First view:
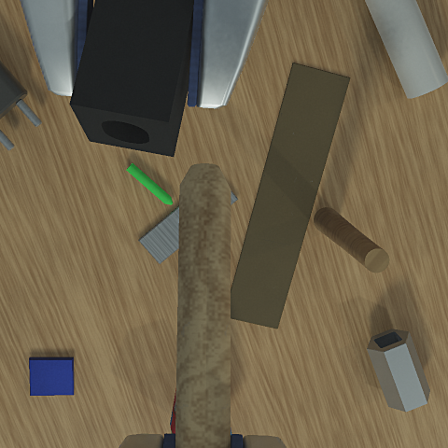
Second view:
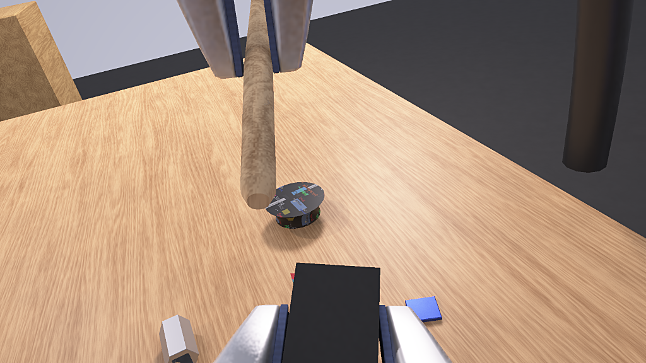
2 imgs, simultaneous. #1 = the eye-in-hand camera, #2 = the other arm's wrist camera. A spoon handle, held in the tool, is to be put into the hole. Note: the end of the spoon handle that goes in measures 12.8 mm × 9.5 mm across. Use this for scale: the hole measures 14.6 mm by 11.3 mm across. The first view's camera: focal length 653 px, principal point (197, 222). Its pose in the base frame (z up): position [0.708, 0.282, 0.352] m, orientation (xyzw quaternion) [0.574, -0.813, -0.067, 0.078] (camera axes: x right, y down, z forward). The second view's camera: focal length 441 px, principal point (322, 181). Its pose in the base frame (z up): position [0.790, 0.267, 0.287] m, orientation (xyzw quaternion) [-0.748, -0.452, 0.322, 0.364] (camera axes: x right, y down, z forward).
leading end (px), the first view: (205, 168)
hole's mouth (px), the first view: (125, 132)
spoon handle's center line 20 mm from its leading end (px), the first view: (204, 269)
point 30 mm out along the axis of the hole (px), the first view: (97, 255)
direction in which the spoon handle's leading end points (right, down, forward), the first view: [0.01, -0.98, 0.19]
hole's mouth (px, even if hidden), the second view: (339, 283)
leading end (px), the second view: (258, 201)
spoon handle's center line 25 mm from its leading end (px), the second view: (258, 131)
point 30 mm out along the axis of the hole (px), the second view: (346, 196)
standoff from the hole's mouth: 11.8 mm
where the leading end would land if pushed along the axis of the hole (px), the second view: (249, 241)
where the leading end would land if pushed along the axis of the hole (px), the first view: (216, 113)

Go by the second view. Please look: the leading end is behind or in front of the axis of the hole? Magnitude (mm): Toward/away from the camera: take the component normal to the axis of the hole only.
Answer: in front, 19.6 mm

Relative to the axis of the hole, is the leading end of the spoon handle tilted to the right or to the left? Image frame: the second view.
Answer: right

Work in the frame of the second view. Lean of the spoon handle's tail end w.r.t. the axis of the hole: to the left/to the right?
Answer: left

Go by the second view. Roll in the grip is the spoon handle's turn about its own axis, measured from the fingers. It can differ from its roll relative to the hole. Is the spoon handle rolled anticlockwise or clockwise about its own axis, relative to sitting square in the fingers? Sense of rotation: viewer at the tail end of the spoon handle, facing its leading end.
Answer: anticlockwise

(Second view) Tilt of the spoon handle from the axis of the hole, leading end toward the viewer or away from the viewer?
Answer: toward

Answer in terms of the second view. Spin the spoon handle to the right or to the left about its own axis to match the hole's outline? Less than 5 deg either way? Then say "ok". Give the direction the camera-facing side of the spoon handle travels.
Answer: left
